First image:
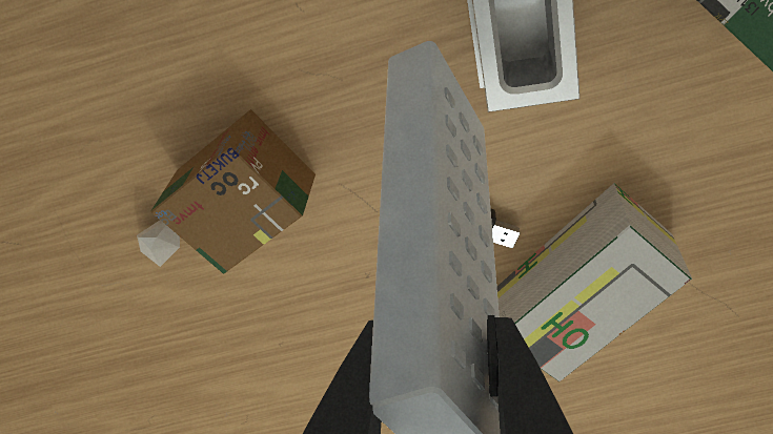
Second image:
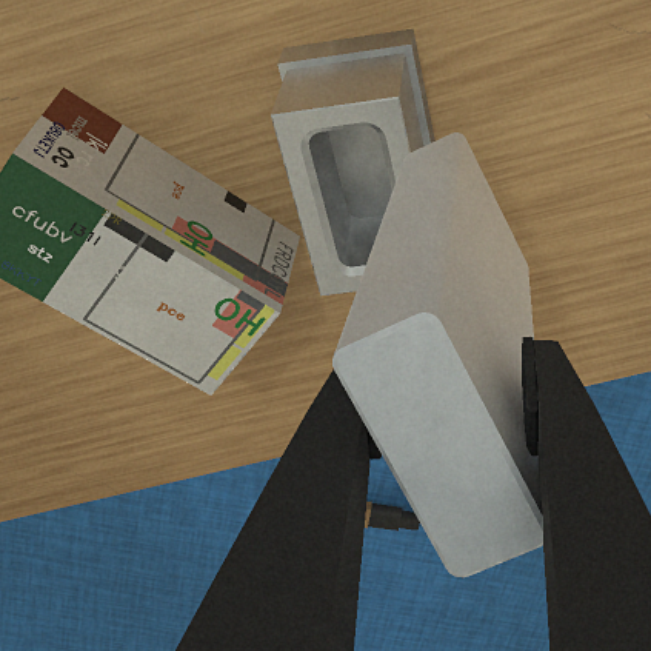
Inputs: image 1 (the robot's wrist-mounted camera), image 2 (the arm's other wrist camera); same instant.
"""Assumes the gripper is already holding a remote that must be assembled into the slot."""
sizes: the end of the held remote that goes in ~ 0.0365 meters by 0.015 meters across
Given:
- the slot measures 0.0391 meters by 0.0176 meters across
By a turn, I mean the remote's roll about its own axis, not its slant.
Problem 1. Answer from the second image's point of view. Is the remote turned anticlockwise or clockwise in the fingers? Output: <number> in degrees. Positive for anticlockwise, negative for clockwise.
24.7

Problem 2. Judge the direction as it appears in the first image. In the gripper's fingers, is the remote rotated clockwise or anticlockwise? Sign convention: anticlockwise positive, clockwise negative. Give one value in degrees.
24.7

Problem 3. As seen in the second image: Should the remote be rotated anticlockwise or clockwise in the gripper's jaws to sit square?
clockwise

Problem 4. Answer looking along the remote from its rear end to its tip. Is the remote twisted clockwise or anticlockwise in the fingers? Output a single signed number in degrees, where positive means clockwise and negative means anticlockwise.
-24.7

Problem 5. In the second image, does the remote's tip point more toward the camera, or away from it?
away
